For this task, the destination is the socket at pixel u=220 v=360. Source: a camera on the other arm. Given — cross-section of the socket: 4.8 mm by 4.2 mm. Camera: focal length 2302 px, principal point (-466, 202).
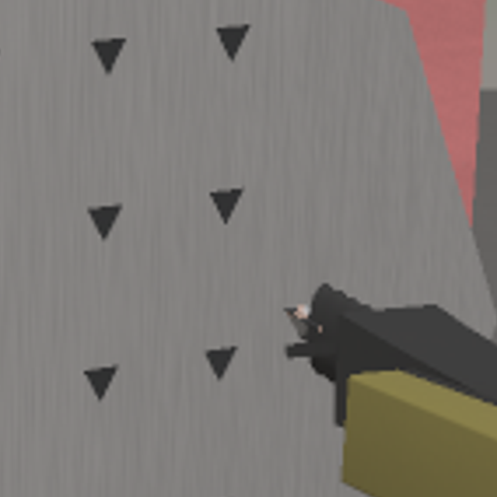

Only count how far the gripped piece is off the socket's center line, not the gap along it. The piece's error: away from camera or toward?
Toward the camera.
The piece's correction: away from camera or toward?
Away from the camera.
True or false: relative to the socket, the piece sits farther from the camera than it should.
False
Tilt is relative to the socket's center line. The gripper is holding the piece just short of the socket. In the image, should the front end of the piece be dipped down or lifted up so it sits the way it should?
down
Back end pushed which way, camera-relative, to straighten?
Away from the camera.
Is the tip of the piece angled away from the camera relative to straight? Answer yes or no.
yes
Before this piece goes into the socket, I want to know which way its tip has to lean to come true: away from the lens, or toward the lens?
Toward the lens
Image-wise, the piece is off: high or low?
High
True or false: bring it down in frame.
True
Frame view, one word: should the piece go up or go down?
down
